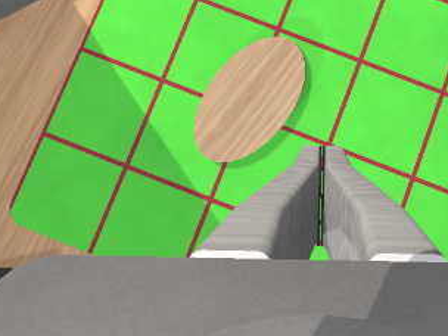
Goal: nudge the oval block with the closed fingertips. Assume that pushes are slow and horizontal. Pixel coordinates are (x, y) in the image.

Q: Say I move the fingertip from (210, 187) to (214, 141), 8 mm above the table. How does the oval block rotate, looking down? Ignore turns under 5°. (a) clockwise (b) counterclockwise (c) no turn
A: a
